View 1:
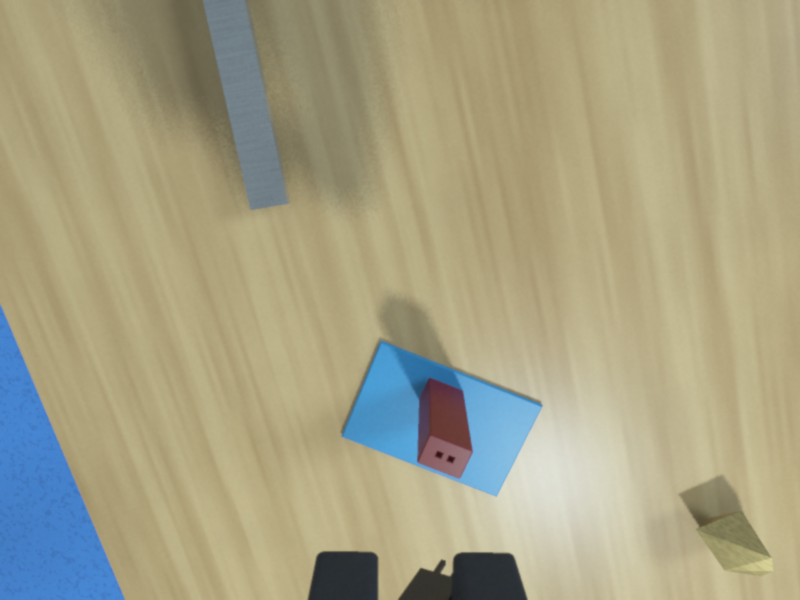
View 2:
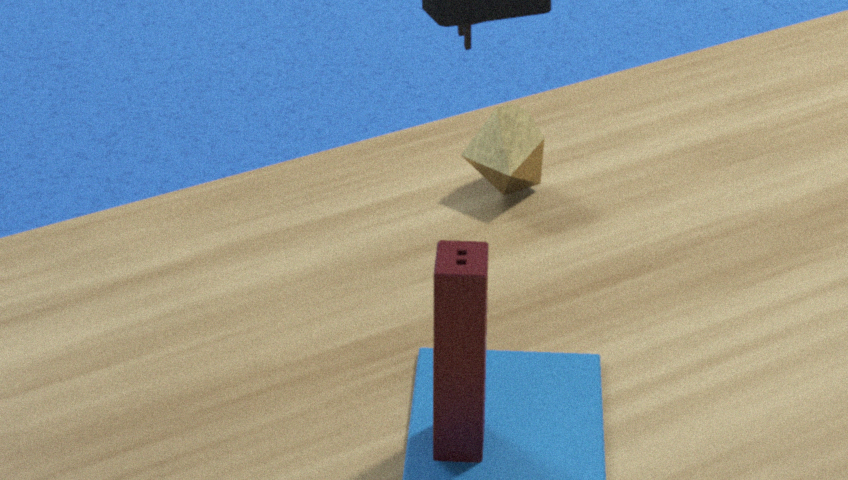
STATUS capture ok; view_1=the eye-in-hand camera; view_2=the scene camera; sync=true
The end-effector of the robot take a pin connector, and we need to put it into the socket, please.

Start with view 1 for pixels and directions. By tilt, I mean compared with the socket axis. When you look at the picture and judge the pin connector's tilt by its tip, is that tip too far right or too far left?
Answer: The tip is too far right.

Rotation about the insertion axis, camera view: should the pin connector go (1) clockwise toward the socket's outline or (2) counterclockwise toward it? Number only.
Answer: 1

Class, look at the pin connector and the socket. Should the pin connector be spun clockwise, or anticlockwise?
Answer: clockwise

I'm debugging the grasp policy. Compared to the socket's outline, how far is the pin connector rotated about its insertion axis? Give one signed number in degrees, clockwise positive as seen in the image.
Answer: -21°

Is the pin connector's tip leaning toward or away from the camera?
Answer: It's leaning away from the camera.
